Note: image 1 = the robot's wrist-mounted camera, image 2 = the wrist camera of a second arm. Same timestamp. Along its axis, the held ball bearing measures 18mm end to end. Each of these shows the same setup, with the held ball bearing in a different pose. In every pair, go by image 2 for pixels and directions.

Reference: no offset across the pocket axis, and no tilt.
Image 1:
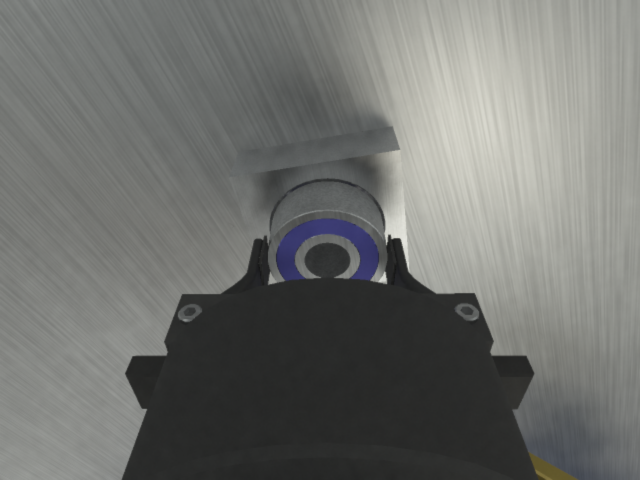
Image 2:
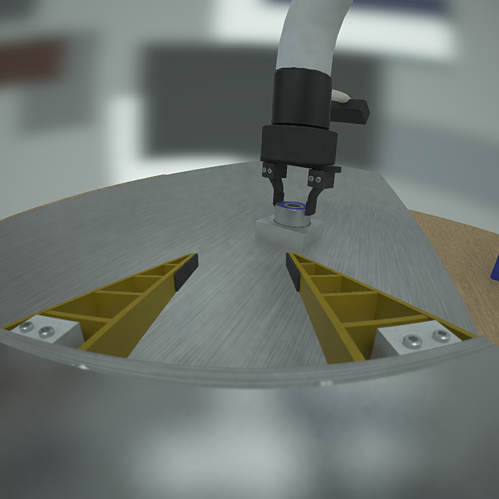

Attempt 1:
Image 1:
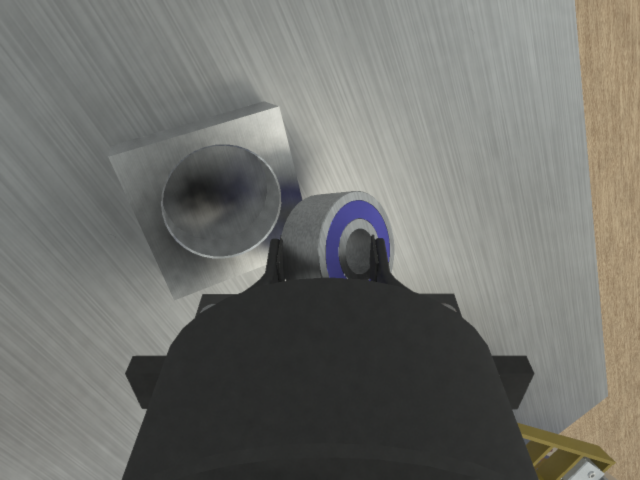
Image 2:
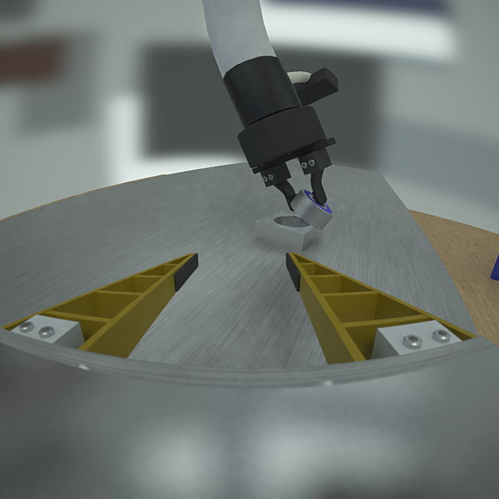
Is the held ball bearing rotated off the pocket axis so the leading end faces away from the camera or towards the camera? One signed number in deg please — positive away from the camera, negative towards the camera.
3
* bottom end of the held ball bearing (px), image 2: (307, 215)
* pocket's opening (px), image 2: (292, 221)
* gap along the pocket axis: 16.9 mm
